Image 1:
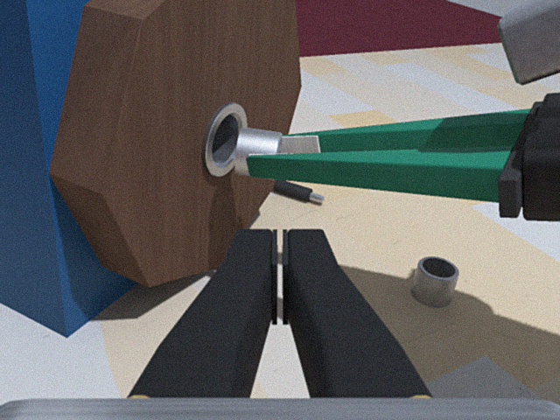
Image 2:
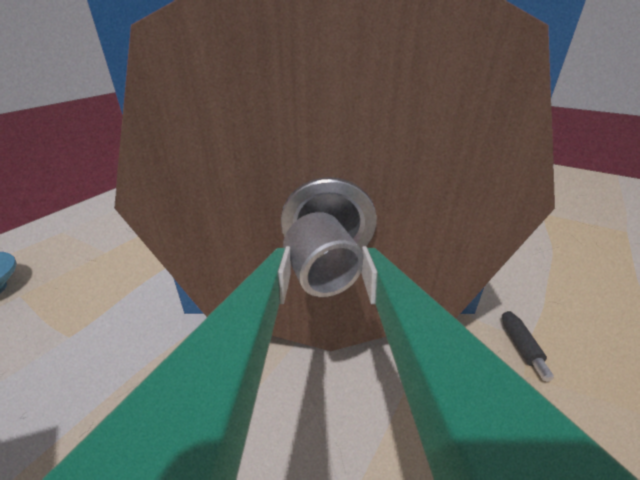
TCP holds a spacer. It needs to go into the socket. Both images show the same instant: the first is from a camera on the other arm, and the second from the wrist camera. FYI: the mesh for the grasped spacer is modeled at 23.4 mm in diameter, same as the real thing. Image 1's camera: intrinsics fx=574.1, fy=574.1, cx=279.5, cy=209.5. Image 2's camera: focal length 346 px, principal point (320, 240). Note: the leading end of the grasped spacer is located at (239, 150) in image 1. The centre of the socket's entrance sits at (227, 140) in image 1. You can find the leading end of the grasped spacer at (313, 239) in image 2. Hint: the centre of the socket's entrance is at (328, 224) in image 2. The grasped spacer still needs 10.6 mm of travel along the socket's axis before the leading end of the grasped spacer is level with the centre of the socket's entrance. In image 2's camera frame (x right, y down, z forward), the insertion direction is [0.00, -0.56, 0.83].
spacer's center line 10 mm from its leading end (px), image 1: (259, 153)
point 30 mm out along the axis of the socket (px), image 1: (279, 157)
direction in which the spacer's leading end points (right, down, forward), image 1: [-0.99, -0.15, 0.05]
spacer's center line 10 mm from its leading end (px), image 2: (323, 254)
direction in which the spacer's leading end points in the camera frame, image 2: [-0.36, -0.53, 0.76]
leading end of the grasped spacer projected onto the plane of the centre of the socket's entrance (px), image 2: (313, 225)
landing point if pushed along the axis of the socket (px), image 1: (221, 144)

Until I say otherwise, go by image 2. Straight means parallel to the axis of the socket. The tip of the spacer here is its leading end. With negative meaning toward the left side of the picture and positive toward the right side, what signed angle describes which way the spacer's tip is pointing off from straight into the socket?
-21°

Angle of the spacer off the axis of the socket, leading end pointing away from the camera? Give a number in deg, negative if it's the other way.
-1
